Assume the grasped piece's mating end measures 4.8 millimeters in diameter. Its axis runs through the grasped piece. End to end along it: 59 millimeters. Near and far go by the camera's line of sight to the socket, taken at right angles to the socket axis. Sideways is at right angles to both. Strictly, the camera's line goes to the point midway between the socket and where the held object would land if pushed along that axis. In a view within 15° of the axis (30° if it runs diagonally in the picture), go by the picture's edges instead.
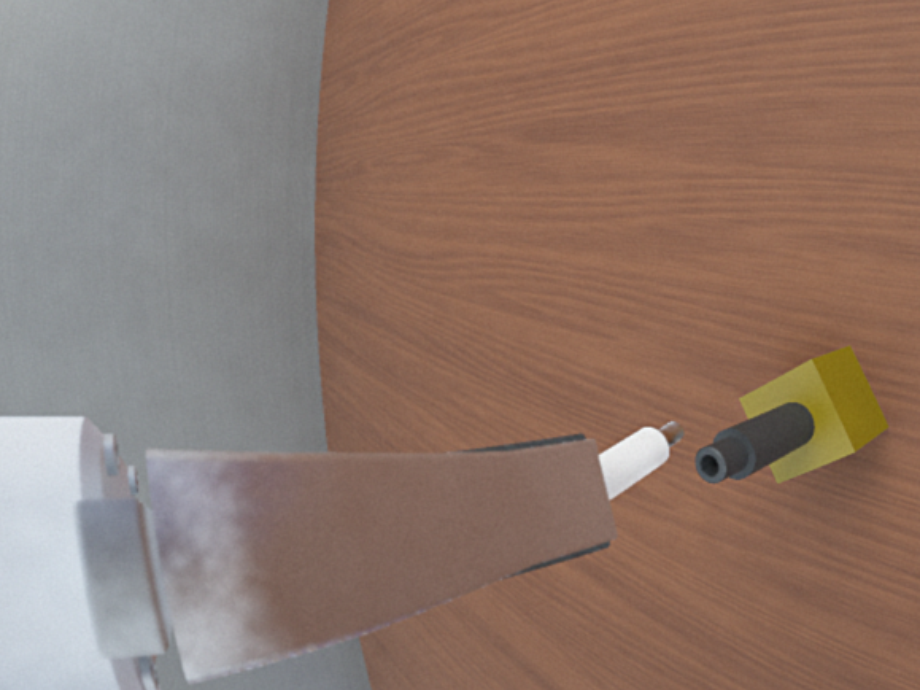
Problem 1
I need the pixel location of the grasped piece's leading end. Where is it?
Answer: (676, 430)
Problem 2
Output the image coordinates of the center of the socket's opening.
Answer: (709, 465)
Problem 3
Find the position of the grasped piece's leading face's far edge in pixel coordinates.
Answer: (669, 433)
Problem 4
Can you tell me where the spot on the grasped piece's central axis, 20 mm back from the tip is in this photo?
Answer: (619, 467)
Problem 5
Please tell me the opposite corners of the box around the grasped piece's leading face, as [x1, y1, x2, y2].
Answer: [667, 421, 684, 439]
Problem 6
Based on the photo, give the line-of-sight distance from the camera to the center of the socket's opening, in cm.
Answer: 14.4 cm
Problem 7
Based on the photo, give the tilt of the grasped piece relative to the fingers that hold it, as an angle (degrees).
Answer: 16°
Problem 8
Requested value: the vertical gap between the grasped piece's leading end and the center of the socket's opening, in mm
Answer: 4 mm
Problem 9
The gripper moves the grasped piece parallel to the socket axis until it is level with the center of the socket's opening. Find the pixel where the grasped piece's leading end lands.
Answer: (688, 426)
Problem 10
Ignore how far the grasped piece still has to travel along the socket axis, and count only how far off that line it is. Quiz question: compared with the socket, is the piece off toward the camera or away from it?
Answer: Away from it
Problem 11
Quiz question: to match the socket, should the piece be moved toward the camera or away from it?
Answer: Toward it
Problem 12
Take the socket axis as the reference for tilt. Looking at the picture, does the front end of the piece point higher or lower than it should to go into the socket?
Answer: higher
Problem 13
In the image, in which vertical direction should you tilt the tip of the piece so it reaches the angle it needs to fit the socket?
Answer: Down
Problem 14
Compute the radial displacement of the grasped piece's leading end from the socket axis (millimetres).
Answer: 11 mm
